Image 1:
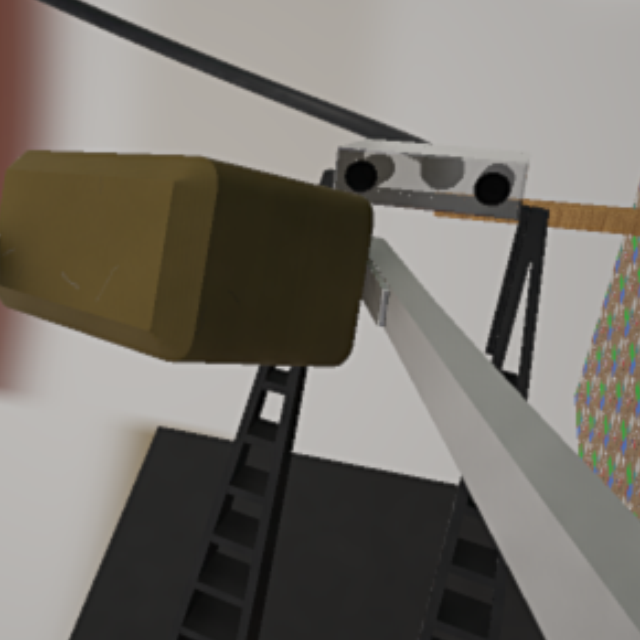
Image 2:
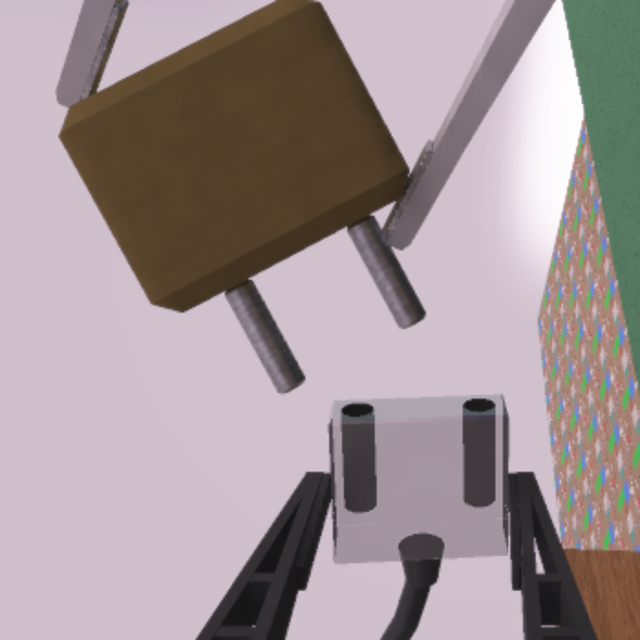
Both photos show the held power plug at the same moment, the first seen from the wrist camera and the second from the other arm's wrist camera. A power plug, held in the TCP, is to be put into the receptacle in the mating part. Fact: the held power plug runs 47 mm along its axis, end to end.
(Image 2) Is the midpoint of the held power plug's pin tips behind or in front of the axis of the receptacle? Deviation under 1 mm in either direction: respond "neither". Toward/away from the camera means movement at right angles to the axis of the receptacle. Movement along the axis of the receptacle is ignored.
In front

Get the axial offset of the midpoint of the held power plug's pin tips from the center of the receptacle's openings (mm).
14.2 mm

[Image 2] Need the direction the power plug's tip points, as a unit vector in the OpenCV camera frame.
[0.47, 0.88, 0.06]

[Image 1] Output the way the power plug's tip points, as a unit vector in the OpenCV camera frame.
[0.78, 0.10, 0.62]

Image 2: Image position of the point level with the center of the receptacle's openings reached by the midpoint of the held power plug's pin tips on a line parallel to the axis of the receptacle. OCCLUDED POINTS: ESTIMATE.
[357, 448]

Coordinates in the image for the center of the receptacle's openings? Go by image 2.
[418, 407]

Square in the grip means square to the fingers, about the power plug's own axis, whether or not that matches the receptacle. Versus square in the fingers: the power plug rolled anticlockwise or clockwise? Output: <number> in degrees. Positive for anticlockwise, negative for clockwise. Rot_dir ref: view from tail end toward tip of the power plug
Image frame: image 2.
-14

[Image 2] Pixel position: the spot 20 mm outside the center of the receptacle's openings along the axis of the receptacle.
[416, 285]

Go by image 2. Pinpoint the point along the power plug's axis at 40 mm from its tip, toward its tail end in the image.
[216, 101]

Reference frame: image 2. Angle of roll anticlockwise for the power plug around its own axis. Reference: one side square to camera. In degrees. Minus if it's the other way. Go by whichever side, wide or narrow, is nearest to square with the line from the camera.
-7

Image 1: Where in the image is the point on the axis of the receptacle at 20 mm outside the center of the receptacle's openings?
[404, 197]

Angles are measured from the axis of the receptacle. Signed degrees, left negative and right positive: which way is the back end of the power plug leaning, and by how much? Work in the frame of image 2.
-27°

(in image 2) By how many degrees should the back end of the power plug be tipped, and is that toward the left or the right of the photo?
27°, toward the right.

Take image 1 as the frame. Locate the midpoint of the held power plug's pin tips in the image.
[335, 276]

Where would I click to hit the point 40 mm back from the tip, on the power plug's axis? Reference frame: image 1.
[117, 245]

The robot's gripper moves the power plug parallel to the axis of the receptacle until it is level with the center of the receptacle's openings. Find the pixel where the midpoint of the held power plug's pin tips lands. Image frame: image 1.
[354, 258]

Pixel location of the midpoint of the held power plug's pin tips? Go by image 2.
[354, 355]

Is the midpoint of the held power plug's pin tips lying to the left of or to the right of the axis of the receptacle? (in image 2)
Left

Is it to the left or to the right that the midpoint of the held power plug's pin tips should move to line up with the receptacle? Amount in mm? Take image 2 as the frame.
Right, 9.3 mm

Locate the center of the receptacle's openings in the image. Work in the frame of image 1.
[424, 182]

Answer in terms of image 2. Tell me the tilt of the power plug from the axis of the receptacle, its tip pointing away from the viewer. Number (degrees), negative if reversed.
-13

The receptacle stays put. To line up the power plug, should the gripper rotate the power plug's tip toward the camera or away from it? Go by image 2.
Rotate the tip 13° away from the camera.

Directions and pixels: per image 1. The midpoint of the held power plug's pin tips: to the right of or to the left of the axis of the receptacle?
Left

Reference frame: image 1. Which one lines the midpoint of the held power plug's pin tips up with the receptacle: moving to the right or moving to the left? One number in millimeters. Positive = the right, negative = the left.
9.7
